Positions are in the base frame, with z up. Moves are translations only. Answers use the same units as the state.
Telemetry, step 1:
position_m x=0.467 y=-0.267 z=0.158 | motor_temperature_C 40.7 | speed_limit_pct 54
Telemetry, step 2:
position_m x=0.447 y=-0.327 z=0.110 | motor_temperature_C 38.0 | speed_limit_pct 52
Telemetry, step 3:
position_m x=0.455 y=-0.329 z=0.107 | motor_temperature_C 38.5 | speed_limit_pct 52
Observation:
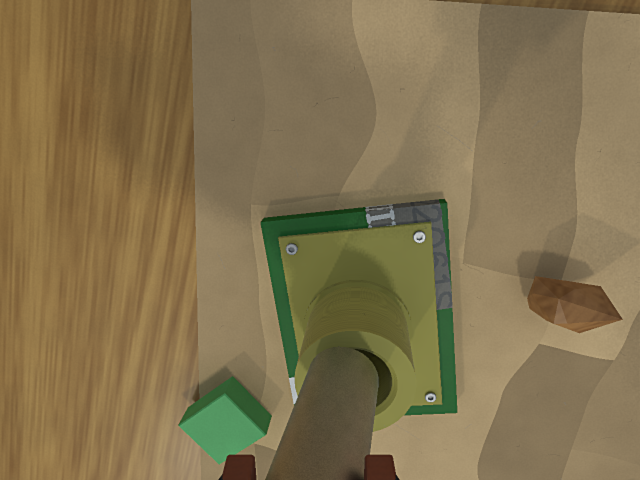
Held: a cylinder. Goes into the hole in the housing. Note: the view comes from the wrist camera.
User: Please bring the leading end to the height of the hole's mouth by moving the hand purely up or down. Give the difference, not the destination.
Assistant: x=0.000 y=0.000 z=-0.004
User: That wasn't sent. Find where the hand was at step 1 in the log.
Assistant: x=0.467 y=-0.267 z=0.158
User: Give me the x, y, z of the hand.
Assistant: x=0.455 y=-0.329 z=0.107
